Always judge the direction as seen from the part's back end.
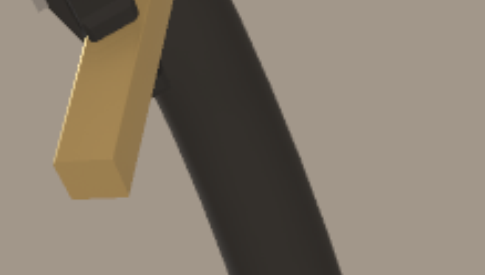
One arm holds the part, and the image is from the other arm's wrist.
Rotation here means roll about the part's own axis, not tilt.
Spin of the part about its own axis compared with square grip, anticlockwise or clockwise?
anticlockwise
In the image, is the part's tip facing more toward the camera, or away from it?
toward
